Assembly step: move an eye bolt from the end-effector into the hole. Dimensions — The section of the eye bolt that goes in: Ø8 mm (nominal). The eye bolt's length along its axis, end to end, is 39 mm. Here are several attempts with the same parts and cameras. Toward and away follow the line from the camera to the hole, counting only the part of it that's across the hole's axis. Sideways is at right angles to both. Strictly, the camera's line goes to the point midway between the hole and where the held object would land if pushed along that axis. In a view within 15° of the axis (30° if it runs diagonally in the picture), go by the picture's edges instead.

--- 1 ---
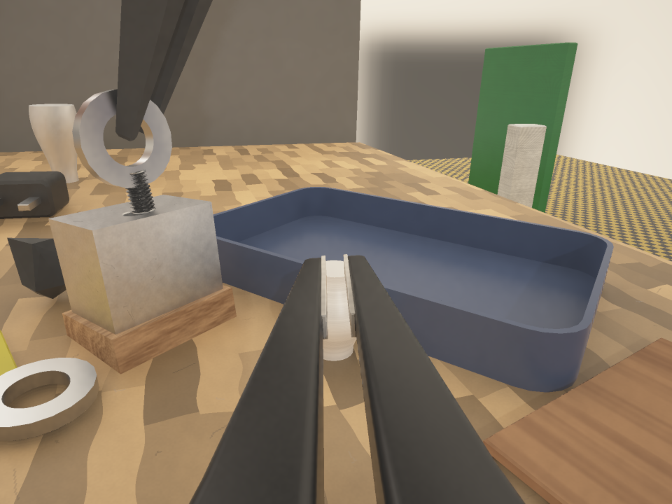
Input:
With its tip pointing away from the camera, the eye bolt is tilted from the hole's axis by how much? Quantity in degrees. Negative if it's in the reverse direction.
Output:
2

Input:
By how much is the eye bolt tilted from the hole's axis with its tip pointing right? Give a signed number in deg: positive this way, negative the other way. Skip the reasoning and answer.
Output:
4

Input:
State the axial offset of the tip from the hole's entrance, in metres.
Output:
0.0004 m

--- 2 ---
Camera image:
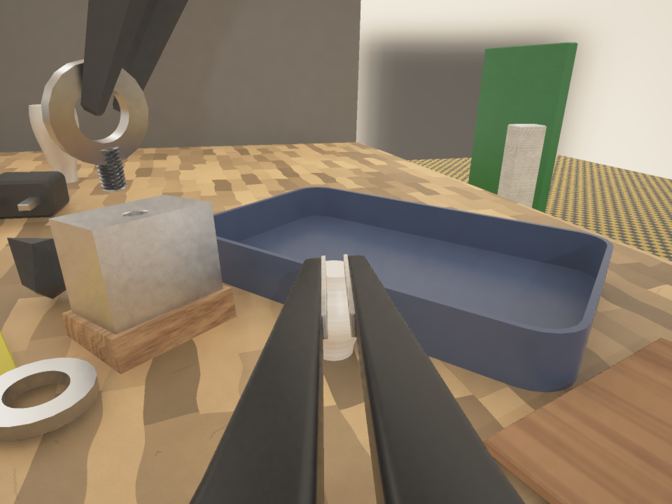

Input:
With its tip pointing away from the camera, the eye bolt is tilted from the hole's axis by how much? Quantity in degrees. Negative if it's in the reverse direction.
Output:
12

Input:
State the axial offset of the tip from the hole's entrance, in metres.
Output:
0.0092 m

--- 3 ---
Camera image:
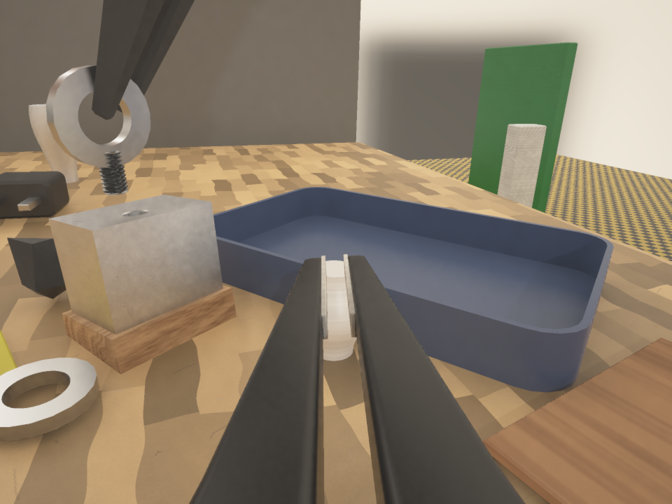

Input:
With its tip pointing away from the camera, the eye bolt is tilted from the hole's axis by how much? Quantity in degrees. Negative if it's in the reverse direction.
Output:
5

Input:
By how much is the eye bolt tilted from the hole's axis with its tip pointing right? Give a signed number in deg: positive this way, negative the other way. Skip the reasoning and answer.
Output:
-1

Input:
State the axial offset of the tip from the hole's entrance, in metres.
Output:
0.0075 m

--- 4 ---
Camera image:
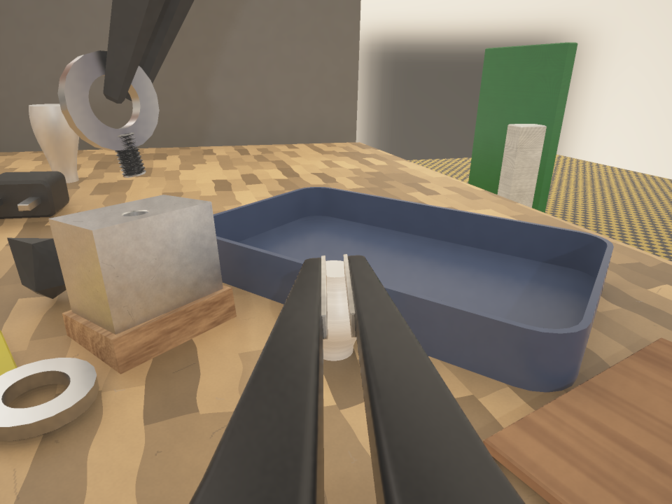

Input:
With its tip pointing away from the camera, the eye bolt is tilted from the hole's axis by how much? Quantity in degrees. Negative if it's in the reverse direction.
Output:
1

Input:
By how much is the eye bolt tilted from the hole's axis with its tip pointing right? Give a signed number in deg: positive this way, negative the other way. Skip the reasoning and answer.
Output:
7

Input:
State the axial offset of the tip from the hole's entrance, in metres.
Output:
0.0121 m

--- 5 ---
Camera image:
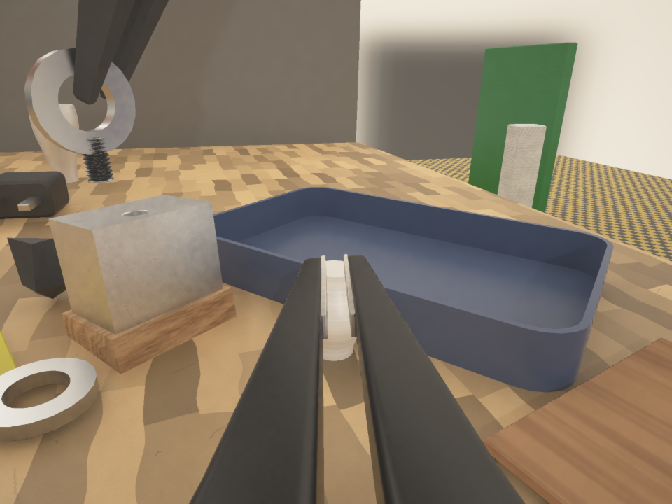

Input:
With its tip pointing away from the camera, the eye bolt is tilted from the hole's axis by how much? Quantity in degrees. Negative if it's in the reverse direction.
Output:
3

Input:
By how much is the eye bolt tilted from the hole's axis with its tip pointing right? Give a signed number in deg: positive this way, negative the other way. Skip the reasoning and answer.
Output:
0

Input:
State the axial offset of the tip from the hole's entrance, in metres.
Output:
0.0121 m

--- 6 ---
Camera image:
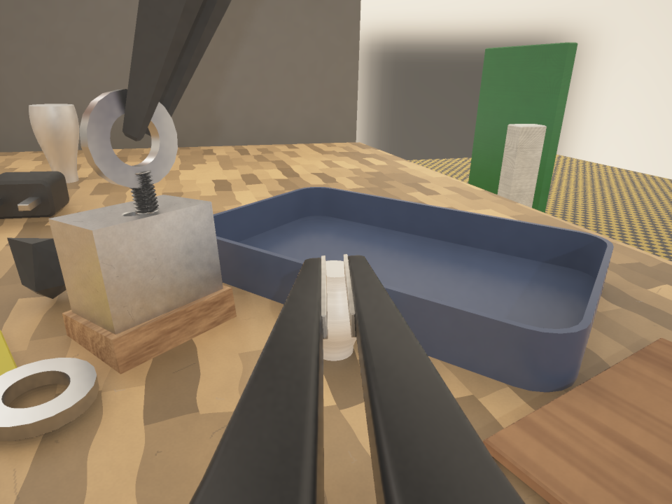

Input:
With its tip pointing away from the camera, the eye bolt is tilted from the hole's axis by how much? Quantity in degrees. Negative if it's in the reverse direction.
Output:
2

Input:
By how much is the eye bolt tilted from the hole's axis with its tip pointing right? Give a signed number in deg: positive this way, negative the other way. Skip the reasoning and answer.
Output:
2

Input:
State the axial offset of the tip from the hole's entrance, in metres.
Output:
0.0003 m
